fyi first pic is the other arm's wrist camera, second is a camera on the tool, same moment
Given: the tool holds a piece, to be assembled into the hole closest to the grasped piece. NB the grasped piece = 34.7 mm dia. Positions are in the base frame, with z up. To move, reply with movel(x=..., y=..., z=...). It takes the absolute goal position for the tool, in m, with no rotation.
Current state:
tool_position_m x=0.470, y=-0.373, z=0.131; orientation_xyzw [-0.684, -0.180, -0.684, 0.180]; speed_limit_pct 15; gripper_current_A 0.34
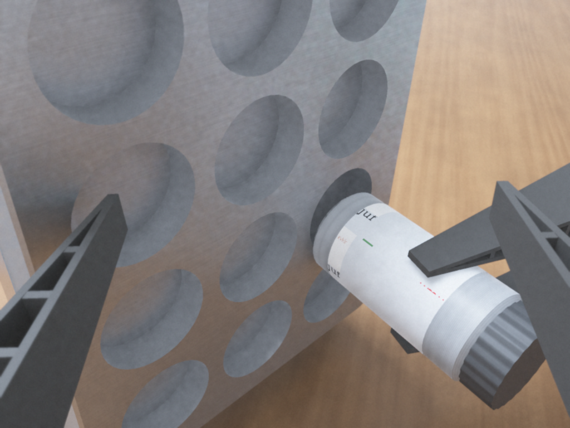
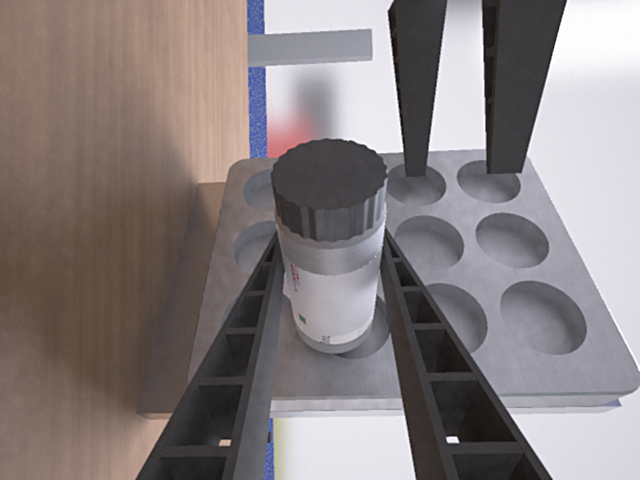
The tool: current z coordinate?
0.131
